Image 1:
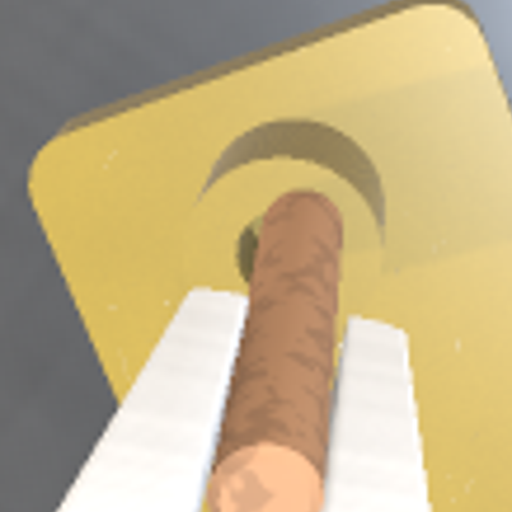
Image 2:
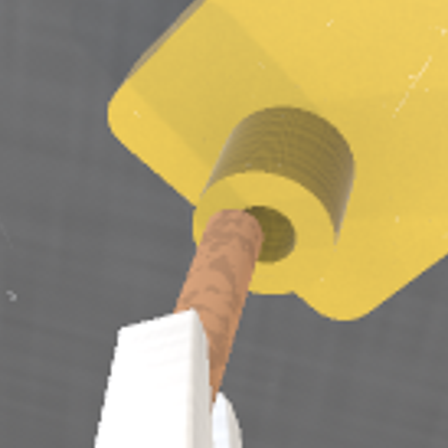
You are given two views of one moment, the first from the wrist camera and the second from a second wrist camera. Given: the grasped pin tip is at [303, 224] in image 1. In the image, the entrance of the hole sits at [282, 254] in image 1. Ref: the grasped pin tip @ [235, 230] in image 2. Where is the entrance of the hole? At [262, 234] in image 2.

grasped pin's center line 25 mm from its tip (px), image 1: [289, 323]
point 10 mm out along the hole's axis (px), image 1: [274, 285]
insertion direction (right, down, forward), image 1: [-0.06, -0.19, 0.98]
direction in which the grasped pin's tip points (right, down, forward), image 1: [-0.07, -0.25, 0.96]
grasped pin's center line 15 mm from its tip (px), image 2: [213, 294]
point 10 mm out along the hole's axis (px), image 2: [246, 278]
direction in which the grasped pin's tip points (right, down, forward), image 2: [0.20, -0.48, 0.85]
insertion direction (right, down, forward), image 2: [0.24, -0.51, 0.82]
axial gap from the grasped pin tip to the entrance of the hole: 0.3 mm
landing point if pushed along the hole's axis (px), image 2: [235, 229]
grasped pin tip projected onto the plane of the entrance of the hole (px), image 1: [303, 223]

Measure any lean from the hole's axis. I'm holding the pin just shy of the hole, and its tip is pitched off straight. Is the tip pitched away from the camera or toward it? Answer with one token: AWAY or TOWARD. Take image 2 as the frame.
AWAY

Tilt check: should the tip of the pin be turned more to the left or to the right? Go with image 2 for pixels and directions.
right

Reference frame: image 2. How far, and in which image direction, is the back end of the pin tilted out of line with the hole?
2° to the right

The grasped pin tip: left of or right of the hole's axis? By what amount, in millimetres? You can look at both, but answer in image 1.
1.2 mm right

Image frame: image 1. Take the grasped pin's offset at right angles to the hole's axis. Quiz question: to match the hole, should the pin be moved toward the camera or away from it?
Away from it

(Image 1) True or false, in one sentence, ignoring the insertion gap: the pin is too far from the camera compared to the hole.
False, it is not too far from the camera.
